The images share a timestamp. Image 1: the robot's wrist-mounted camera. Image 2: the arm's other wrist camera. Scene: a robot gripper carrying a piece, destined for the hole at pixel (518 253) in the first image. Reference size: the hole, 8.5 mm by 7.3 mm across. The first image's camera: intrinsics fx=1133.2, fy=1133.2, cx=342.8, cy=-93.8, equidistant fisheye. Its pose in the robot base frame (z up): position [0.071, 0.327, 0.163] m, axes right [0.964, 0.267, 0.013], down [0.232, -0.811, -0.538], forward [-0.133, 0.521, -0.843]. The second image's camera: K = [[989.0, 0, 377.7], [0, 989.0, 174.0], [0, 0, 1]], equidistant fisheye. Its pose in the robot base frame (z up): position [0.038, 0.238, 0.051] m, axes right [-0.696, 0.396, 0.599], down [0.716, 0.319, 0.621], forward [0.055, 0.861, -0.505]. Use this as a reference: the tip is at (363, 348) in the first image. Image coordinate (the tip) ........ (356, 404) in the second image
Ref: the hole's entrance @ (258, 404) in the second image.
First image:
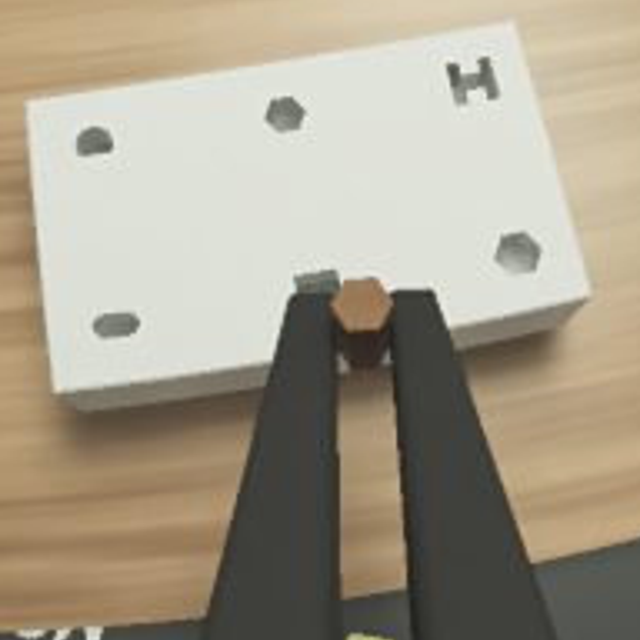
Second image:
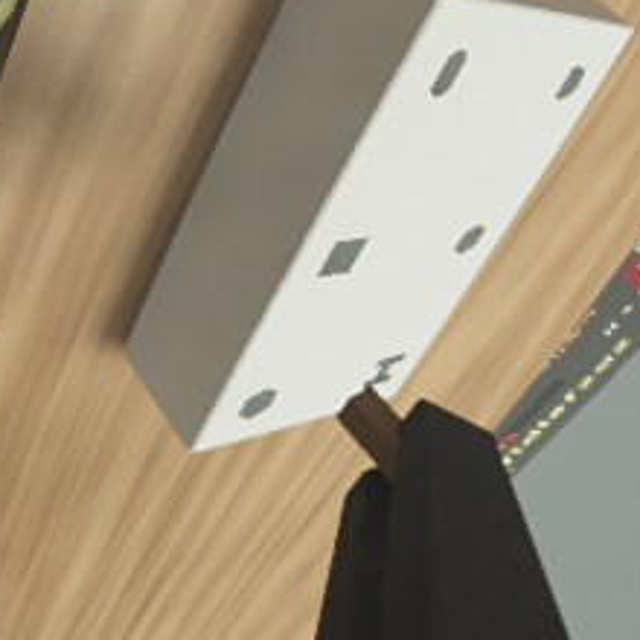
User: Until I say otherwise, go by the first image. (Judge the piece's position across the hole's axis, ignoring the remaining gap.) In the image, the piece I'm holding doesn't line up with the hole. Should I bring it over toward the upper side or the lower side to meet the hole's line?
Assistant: upper

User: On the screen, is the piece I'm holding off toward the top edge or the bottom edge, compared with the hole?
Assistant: bottom

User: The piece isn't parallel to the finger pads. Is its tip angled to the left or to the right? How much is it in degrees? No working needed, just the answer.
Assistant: 0°

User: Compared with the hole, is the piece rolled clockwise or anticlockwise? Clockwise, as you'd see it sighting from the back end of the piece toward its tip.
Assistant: Clockwise

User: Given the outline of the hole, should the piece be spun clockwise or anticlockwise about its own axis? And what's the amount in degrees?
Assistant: Anticlockwise, 9°

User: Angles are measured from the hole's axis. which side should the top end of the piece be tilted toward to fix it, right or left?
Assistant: right

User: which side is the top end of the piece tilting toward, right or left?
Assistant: left
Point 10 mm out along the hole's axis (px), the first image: (528, 237)
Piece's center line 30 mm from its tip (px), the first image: (361, 304)
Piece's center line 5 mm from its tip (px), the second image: (380, 431)
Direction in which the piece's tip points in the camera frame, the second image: [-0.62, -0.59, 0.52]
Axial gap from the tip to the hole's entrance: 22.9 mm
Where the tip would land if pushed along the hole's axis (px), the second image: (261, 286)
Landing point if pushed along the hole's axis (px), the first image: (359, 373)
